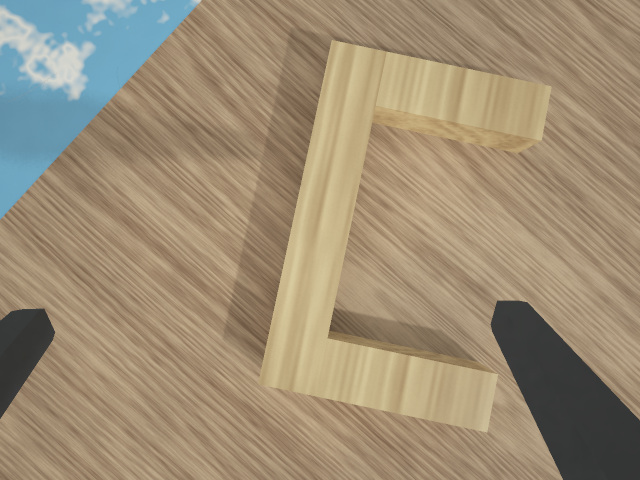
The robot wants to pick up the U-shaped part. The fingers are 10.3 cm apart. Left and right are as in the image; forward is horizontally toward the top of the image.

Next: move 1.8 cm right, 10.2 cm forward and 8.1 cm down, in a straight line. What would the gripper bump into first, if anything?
The U-shaped part

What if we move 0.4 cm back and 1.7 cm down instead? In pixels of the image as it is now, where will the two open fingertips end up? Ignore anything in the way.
[89, 326] and [468, 319]

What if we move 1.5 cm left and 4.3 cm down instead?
[85, 303] and [394, 297]

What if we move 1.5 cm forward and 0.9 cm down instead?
[74, 257] and [477, 251]

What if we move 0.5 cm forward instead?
[50, 298] and [493, 290]

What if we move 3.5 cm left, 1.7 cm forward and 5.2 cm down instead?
[42, 251] and [333, 247]

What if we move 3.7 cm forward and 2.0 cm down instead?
[97, 179] and [462, 174]
